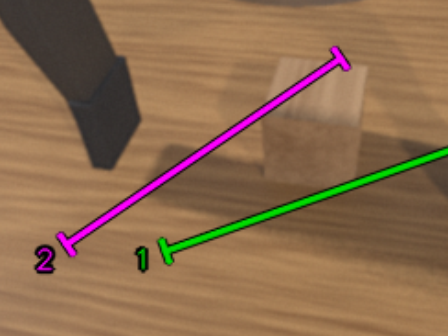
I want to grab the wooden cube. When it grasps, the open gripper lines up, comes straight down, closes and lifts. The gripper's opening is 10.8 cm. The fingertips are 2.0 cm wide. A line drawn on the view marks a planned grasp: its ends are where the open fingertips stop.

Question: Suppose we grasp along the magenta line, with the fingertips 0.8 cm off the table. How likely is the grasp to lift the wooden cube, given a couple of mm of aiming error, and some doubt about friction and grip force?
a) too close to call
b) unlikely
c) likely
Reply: b
